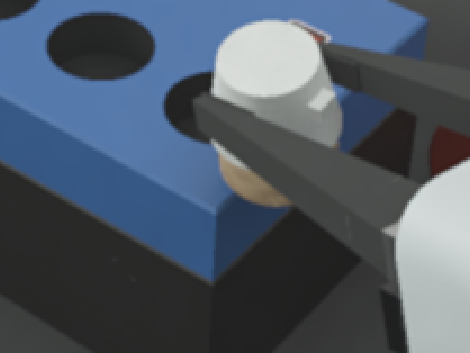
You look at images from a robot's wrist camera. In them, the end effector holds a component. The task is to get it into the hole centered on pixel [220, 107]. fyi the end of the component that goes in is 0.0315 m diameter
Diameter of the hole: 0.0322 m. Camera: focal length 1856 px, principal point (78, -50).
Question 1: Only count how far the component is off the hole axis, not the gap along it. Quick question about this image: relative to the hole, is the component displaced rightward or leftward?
It's displaced rightward.
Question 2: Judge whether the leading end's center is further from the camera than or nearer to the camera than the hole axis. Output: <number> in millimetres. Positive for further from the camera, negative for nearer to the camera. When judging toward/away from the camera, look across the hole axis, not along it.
-27.5
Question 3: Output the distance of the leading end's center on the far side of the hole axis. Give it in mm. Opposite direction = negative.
-27.5
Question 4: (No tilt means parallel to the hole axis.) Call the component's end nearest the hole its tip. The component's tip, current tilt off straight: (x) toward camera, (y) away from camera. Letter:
y
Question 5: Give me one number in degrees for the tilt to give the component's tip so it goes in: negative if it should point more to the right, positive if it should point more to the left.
+7°
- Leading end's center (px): (279, 162)
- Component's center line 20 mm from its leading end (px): (273, 111)
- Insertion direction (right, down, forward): [0.00, 0.81, 0.59]
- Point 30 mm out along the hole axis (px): (225, 23)
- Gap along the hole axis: 6.3 mm
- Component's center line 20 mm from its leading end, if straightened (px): (284, 104)
